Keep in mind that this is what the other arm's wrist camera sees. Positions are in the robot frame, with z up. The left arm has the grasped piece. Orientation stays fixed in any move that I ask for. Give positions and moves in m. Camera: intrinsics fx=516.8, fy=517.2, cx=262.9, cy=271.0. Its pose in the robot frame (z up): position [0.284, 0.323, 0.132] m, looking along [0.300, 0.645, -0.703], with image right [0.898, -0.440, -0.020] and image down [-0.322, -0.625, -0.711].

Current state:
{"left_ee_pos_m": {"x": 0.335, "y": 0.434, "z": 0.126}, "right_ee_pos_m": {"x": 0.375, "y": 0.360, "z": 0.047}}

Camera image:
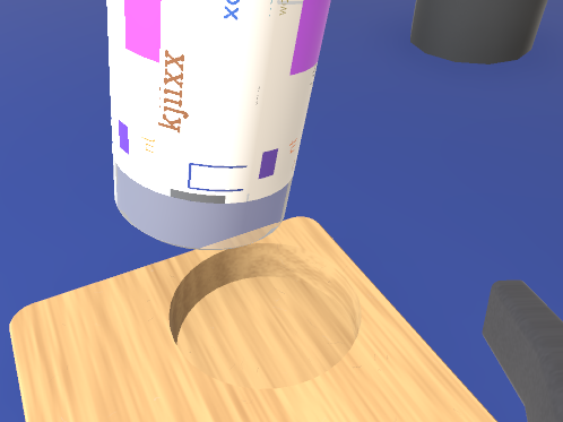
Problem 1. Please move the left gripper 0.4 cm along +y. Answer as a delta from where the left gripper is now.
{"x": 0.000, "y": 0.004, "z": 0.000}
